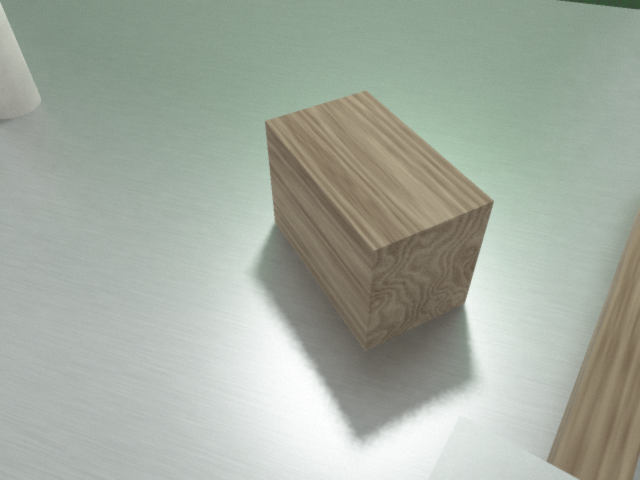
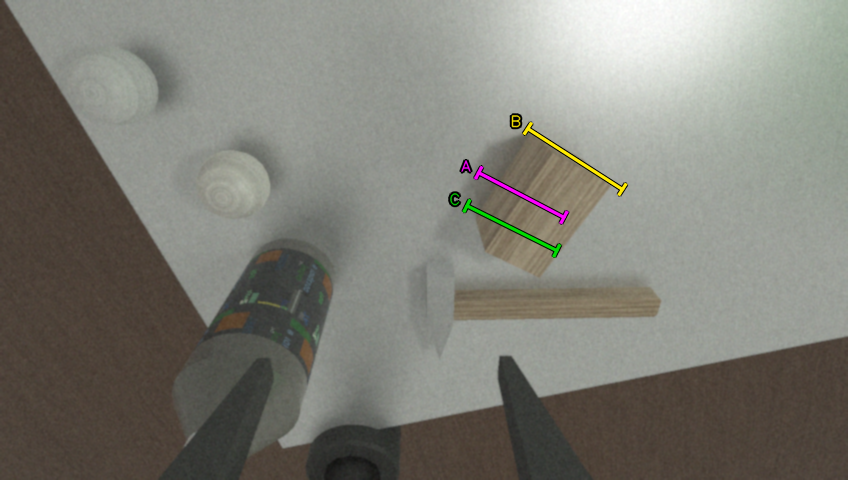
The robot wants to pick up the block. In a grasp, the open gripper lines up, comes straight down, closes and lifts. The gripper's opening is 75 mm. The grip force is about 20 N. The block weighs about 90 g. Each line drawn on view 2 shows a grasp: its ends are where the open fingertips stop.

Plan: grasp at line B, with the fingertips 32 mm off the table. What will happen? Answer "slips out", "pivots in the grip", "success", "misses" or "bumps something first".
success
